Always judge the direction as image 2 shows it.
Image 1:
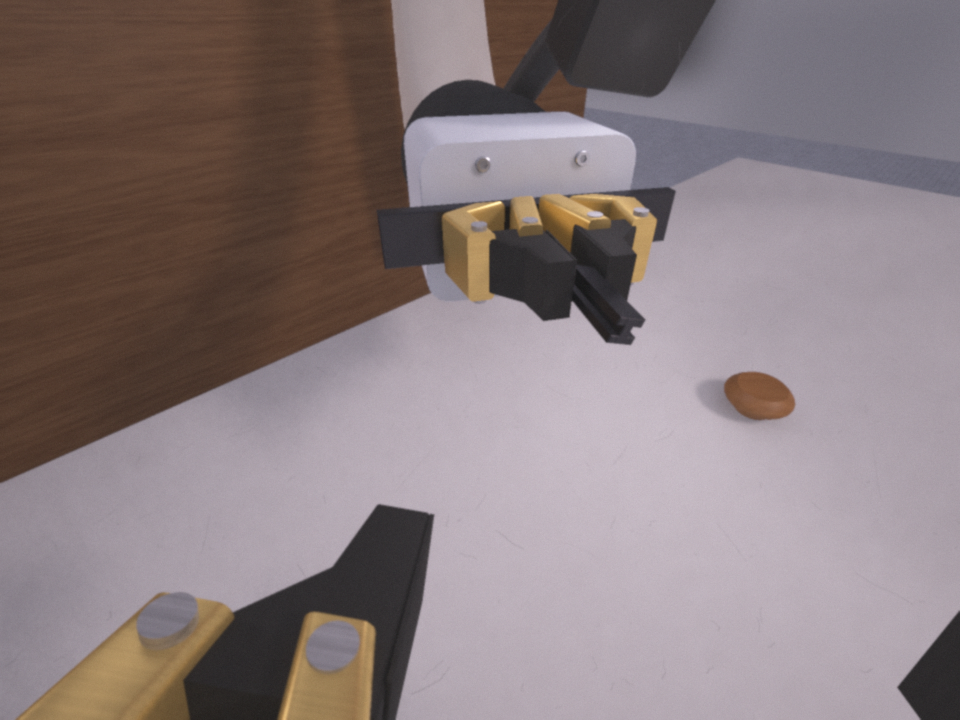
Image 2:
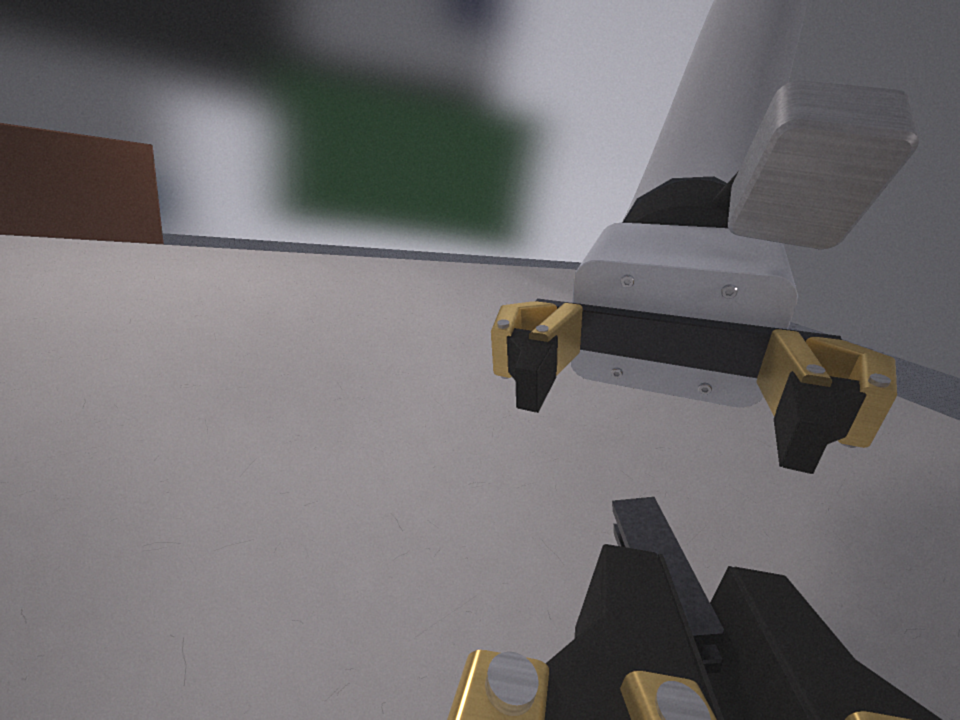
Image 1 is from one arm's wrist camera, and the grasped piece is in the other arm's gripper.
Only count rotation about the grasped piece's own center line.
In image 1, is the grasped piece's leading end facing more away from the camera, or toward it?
toward
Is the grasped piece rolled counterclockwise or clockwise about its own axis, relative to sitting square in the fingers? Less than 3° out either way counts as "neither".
counterclockwise
